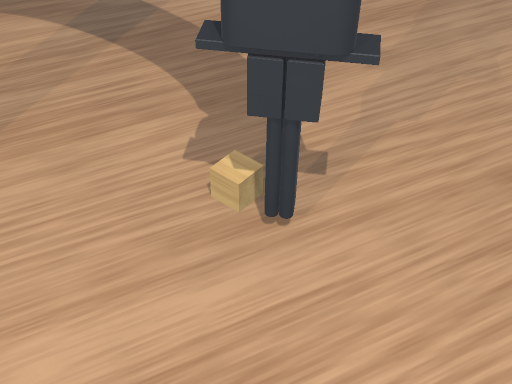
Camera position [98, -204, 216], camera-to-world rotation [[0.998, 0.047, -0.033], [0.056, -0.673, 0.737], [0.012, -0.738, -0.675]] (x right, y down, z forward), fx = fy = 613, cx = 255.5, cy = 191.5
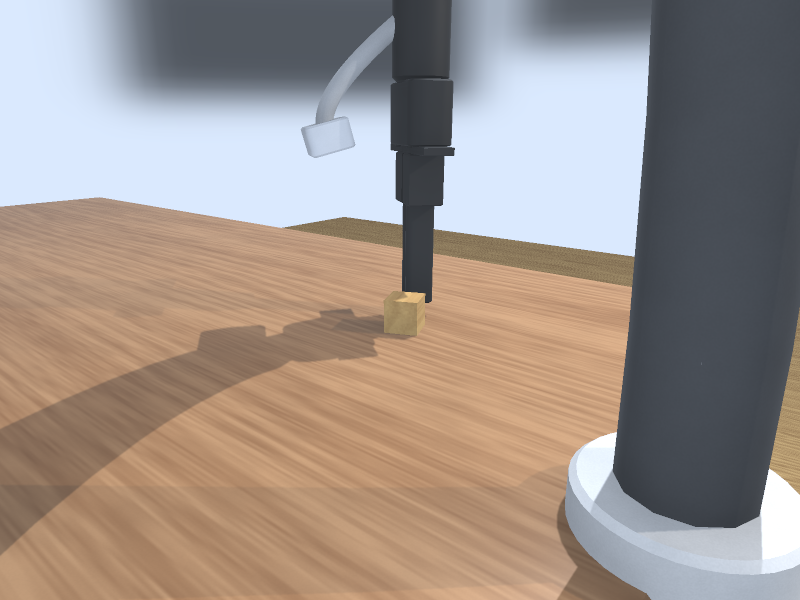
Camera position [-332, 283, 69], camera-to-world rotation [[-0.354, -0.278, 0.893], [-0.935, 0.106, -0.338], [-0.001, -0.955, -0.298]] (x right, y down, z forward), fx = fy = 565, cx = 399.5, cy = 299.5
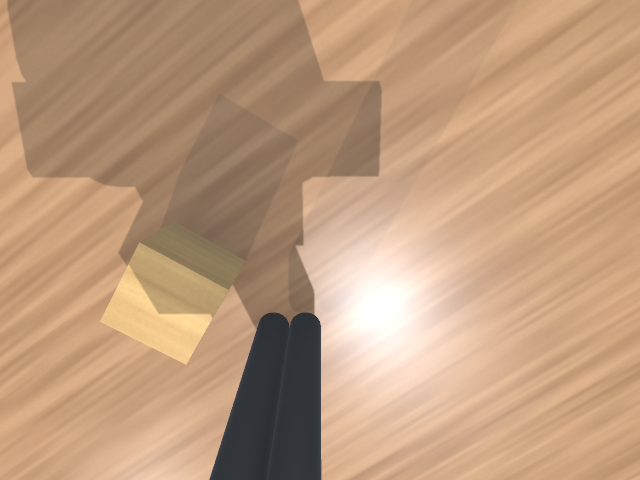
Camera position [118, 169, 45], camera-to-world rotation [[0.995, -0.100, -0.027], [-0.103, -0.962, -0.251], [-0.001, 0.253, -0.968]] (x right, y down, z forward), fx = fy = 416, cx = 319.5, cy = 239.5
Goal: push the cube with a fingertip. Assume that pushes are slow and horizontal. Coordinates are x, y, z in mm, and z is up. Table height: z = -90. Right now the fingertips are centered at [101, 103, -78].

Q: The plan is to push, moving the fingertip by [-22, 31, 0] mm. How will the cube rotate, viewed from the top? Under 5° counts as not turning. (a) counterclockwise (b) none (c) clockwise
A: a
